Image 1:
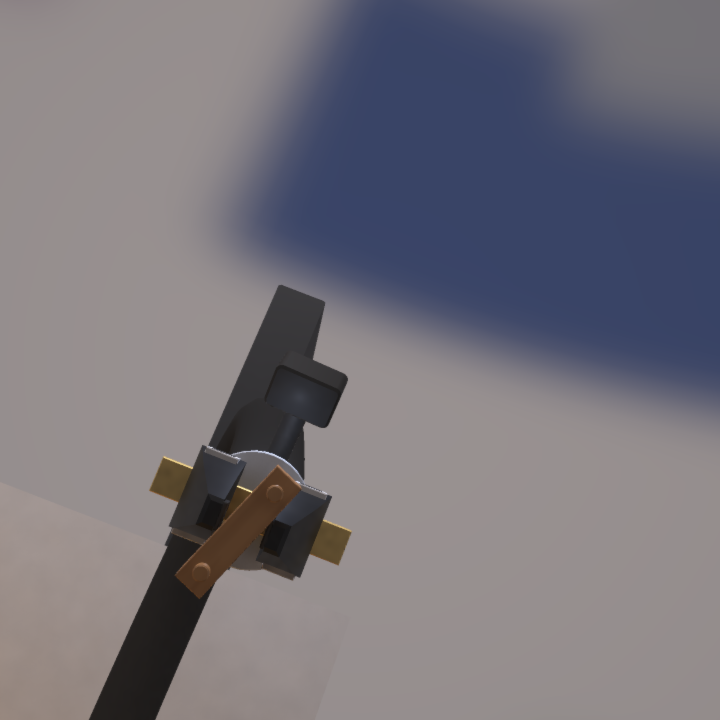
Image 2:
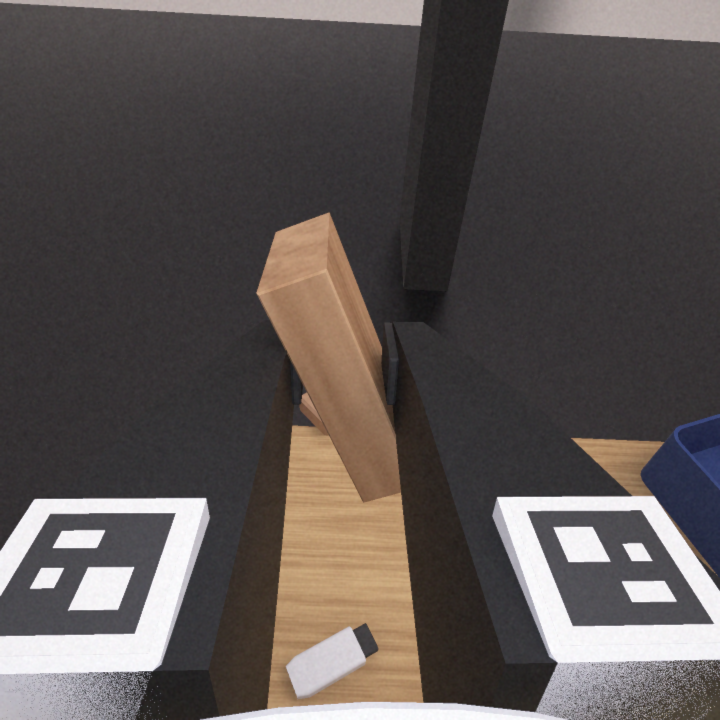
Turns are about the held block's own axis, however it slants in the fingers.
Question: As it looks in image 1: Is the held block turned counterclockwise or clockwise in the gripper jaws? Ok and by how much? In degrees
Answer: 21 deg clockwise
